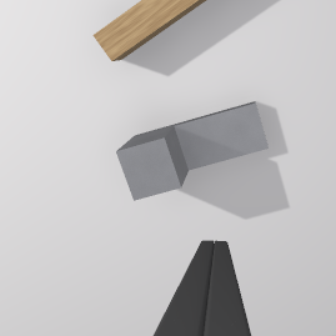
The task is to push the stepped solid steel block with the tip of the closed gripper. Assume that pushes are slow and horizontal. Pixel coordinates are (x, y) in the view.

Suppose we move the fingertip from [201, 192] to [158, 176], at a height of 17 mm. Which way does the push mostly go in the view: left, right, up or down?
left

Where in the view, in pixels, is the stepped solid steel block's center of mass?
[175, 152]

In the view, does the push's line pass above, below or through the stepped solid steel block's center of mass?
Below it

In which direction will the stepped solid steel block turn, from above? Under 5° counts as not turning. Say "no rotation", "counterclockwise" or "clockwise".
clockwise
